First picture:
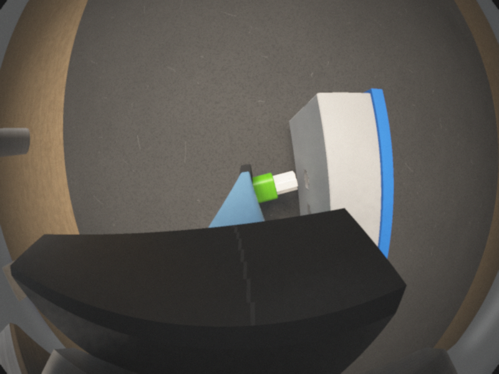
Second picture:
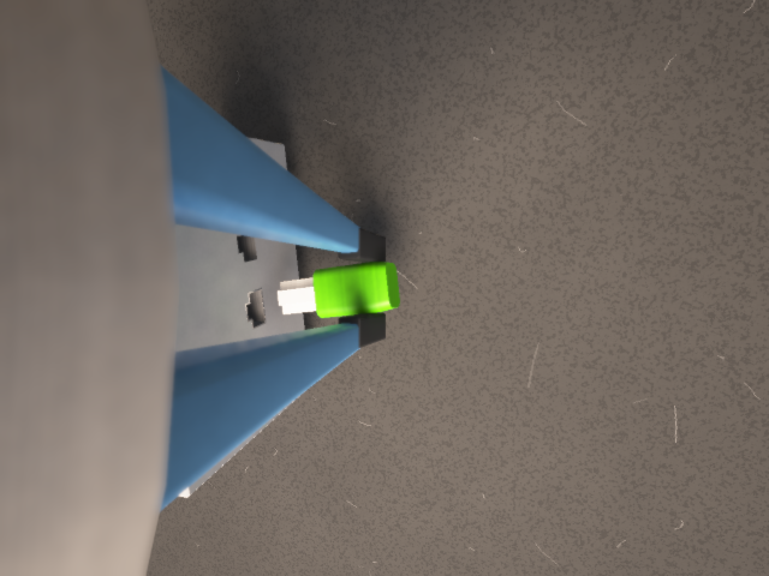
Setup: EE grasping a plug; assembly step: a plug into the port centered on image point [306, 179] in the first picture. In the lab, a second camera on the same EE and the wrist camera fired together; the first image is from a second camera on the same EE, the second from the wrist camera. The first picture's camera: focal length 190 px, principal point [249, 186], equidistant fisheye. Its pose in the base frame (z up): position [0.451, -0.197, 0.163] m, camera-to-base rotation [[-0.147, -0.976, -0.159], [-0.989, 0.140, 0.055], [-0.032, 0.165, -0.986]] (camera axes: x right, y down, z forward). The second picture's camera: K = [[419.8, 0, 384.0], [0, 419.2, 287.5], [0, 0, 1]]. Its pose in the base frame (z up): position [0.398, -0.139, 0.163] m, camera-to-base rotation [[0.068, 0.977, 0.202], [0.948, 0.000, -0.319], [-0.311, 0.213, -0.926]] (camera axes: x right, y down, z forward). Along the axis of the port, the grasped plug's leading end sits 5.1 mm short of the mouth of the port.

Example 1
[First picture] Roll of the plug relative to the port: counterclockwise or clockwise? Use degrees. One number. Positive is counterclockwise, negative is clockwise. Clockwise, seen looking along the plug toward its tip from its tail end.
-12
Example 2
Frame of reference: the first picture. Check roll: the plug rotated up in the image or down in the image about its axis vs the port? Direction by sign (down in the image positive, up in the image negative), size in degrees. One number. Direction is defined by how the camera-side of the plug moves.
12
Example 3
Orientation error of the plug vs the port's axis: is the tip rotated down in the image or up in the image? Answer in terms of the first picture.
up
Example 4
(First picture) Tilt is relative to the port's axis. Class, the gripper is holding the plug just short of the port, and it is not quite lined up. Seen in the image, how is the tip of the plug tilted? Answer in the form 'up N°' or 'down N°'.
up 6°
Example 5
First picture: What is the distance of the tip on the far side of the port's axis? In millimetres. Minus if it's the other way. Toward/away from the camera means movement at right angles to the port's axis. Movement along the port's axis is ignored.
11.0
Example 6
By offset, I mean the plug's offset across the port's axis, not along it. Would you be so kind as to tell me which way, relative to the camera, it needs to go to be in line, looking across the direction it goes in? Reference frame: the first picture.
Toward the camera
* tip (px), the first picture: [295, 180]
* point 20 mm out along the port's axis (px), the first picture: [275, 183]
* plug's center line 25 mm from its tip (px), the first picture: [260, 189]
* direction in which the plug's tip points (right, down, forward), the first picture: [0.97, -0.25, -0.07]
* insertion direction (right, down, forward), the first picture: [0.99, -0.14, -0.06]
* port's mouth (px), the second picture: [257, 308]
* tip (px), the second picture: [286, 298]
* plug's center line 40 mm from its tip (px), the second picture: [388, 285]
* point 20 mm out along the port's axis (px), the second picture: [308, 309]
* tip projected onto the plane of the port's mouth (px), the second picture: [274, 297]
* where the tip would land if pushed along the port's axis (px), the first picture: [302, 179]
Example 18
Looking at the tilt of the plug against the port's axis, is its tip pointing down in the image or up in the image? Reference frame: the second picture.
down
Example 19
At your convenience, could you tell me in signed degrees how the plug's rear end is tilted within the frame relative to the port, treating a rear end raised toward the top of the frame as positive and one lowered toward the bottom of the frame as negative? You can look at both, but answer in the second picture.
+6°
